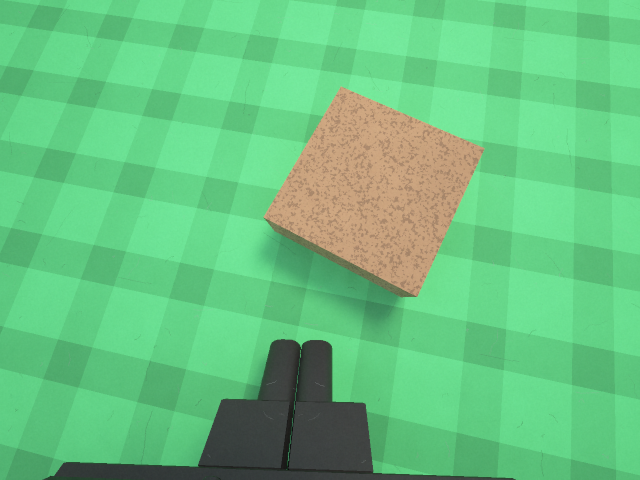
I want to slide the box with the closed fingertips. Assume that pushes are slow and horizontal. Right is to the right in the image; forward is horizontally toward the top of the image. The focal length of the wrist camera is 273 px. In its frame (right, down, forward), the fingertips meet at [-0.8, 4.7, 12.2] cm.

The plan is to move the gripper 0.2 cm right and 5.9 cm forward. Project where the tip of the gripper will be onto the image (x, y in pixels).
[307, 216]

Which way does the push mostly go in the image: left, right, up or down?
up

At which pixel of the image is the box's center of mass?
[371, 193]

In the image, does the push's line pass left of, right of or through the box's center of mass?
Left of it

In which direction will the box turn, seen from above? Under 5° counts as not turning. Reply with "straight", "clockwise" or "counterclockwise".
clockwise
